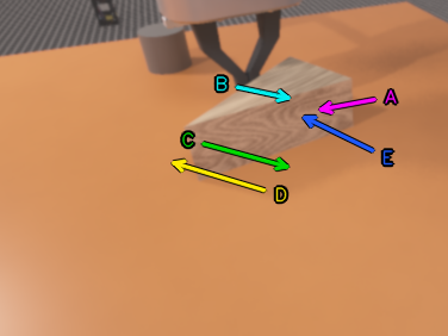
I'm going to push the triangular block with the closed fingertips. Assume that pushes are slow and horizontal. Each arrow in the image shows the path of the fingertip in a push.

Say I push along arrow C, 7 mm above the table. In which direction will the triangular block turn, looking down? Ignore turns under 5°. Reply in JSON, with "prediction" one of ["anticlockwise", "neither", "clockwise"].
{"prediction": "anticlockwise"}
